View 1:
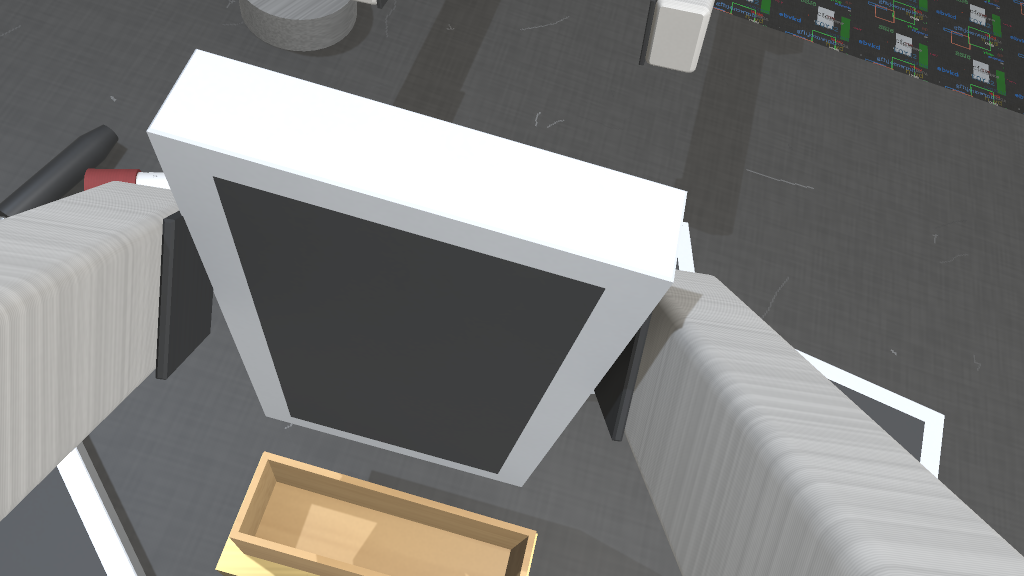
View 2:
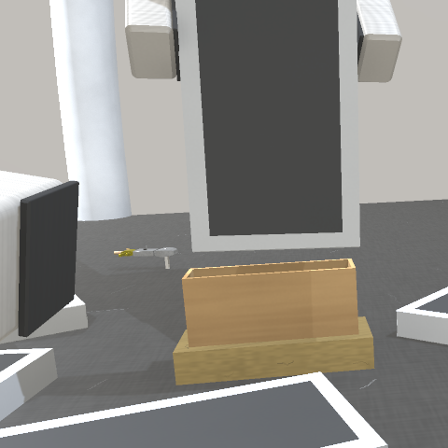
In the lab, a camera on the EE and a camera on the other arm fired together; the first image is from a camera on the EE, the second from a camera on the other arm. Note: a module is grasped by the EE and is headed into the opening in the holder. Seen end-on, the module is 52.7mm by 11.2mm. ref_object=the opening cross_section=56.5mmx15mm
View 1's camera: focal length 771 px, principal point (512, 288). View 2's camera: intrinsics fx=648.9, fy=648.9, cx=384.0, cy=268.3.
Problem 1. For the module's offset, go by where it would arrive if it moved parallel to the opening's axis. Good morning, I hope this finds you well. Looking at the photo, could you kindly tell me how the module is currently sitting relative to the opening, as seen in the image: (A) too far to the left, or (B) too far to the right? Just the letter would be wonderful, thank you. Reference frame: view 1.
B
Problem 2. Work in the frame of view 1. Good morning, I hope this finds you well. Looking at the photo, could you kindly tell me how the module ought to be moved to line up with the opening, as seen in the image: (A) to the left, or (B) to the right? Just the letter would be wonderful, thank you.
A
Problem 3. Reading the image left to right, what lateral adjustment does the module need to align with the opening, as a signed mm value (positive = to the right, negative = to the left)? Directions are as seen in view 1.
-1.0 mm
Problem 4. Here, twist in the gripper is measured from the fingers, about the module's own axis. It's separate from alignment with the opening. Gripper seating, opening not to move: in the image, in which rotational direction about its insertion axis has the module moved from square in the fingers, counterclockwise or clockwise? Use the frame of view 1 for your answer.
Clockwise
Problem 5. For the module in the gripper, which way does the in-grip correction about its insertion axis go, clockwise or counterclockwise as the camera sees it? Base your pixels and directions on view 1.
counterclockwise
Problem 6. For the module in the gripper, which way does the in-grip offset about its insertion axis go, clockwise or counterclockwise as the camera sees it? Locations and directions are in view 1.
clockwise
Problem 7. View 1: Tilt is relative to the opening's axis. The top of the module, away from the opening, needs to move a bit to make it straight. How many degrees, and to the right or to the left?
2° to the right
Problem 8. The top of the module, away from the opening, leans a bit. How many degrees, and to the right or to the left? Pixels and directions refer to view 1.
2° to the left
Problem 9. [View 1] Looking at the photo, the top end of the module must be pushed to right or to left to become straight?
right
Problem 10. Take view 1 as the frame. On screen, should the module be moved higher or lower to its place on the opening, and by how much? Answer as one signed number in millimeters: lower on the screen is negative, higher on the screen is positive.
-19.5 mm
